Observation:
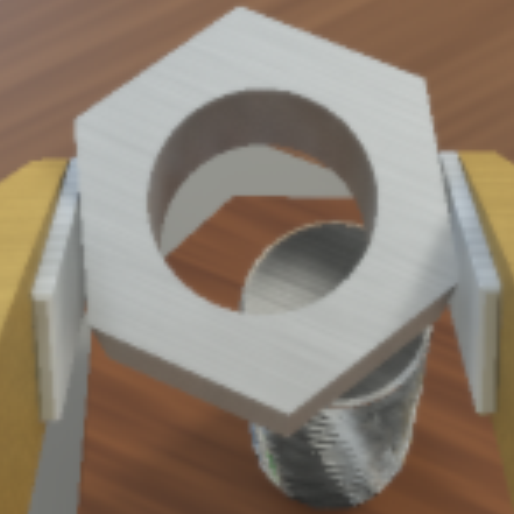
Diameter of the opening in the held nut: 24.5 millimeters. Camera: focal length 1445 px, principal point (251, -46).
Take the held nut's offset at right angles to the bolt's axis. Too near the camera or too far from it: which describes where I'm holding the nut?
Too far from it.
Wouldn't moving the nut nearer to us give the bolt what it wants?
Yes
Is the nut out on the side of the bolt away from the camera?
Yes
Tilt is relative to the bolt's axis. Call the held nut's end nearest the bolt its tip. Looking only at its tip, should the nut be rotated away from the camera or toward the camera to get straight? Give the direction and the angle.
Toward the camera, 9°
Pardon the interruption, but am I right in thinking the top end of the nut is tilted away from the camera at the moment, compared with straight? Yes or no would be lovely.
No
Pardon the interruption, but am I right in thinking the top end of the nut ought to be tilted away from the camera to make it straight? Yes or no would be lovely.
Yes
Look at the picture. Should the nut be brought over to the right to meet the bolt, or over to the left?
right
